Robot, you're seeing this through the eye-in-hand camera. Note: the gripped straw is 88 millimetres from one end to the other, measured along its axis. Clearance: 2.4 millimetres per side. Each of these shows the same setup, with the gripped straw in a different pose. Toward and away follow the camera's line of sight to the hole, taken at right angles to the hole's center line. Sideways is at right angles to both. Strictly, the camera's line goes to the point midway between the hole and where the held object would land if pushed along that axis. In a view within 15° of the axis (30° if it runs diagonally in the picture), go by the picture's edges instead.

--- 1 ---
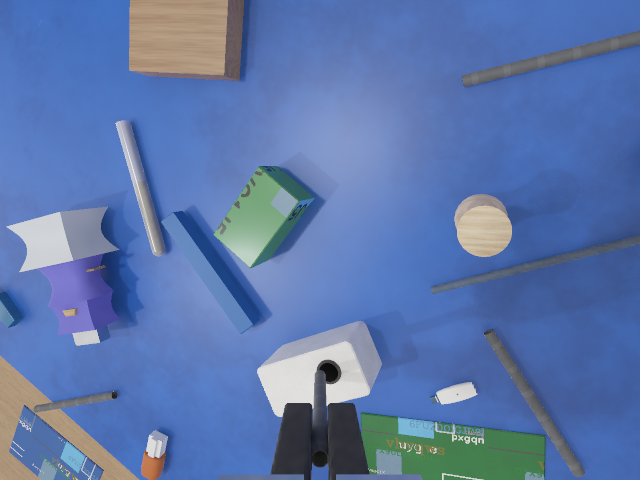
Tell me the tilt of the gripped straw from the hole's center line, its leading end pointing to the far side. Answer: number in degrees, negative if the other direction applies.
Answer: 18
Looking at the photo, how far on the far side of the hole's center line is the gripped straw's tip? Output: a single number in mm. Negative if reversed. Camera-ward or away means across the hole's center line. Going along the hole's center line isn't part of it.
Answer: 3.6
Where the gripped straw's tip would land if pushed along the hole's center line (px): (321, 374)
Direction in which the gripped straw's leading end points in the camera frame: [0.00, 0.00, 1.00]

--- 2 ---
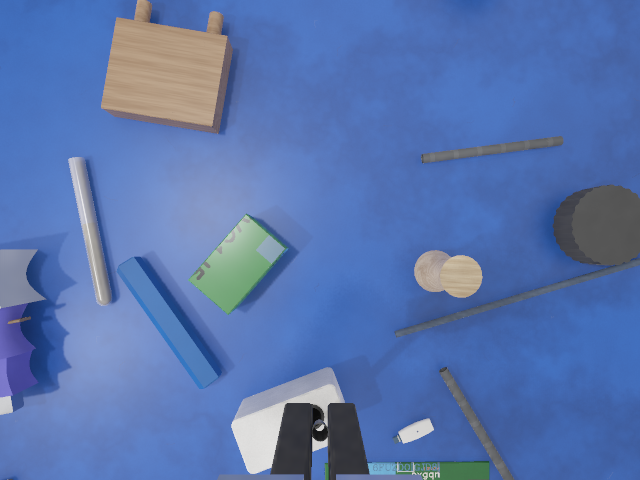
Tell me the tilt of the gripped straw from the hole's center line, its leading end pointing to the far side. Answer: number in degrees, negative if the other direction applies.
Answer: 21
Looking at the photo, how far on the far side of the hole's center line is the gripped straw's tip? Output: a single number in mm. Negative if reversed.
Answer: 1.1
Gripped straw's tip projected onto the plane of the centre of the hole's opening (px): (319, 419)
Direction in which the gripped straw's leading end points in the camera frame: [0.00, 0.37, 0.93]

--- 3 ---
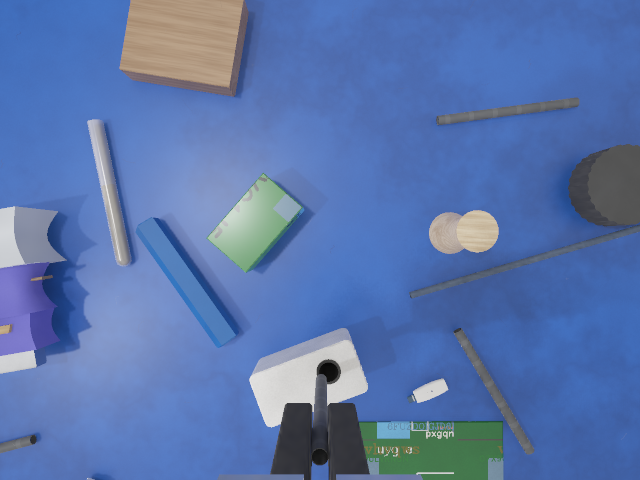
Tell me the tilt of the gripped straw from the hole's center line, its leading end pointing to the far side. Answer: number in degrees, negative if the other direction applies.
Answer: 2
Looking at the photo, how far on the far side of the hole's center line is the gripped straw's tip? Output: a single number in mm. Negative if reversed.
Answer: 1.9
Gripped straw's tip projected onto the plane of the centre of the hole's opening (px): (321, 375)
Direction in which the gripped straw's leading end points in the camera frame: [0.01, 0.03, 1.00]

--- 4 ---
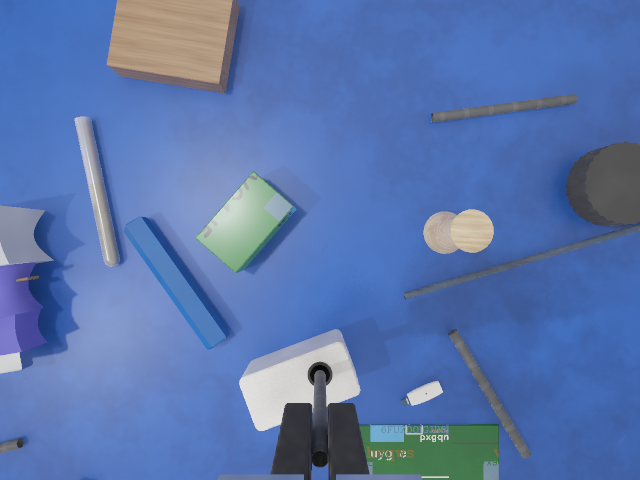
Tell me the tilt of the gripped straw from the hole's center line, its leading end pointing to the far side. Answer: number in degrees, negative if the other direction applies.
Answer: 0
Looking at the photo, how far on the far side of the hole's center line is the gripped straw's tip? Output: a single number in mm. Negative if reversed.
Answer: 0.0
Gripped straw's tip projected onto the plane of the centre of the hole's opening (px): (320, 374)
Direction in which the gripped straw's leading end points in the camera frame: [0.00, 0.00, 1.00]

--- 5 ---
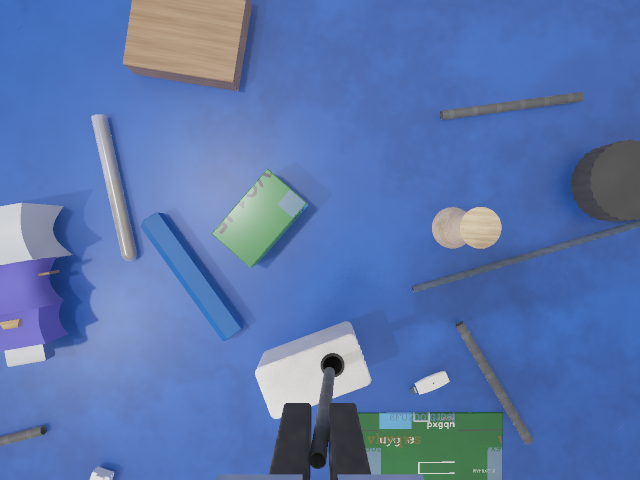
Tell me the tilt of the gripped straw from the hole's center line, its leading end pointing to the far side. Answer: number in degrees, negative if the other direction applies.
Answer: 0
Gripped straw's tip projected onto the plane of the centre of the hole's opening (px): (329, 365)
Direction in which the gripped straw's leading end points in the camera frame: [0.07, -0.03, 1.00]

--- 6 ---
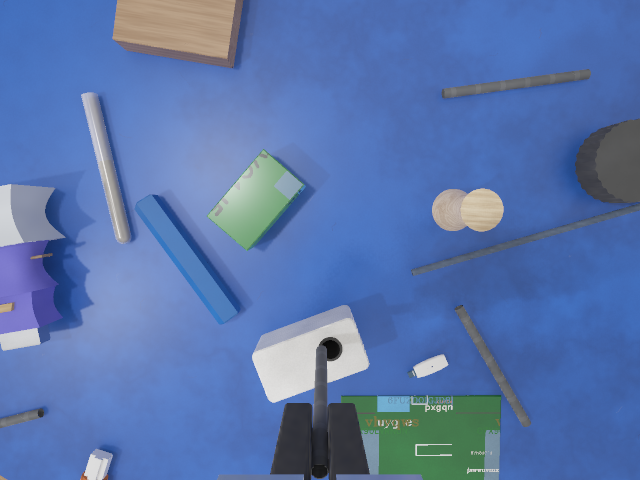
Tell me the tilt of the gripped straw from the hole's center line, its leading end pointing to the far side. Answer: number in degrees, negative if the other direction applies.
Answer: -8
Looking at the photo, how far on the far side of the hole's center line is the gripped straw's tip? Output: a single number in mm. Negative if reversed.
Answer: -2.9
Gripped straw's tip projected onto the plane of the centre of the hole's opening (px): (321, 344)
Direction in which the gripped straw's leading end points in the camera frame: [0.01, -0.21, 0.98]

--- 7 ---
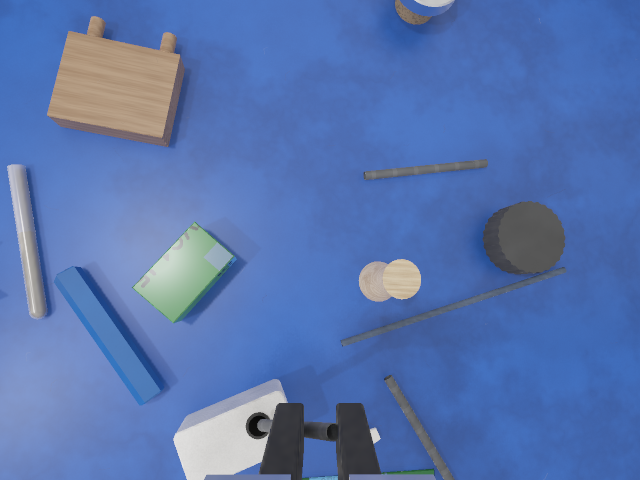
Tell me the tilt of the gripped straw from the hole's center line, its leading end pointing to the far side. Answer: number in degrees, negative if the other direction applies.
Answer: 14
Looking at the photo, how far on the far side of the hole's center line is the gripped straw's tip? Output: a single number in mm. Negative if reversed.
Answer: -2.9
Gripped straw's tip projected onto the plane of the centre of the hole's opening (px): (262, 420)
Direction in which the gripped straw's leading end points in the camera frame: [-0.39, 0.34, 0.86]

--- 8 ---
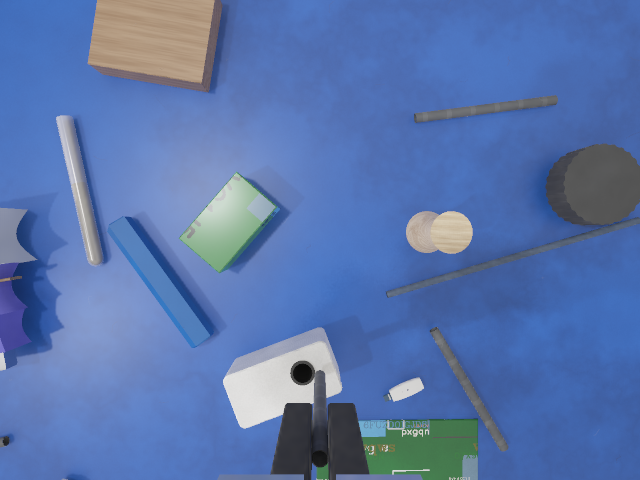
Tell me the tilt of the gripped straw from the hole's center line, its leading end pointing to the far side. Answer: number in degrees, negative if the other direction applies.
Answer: 1
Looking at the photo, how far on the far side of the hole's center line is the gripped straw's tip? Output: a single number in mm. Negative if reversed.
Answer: -0.6
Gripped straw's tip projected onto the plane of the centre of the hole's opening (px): (319, 372)
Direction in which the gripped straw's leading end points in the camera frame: [0.00, 0.00, 1.00]
